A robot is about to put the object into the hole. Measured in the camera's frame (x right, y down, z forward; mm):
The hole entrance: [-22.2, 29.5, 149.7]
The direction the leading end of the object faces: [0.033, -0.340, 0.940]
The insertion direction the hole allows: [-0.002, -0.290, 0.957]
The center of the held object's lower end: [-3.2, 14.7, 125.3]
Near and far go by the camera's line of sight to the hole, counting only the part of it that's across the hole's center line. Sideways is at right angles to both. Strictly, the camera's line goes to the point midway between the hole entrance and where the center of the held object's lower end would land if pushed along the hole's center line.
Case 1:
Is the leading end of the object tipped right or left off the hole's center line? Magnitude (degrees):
Right, 1°

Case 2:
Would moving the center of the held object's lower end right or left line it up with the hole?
Left

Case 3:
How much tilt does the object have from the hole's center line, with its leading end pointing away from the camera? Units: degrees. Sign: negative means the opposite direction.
-3

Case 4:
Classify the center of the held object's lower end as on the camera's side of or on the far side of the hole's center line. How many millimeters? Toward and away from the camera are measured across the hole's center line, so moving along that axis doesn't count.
Camera's side, 24.6 mm
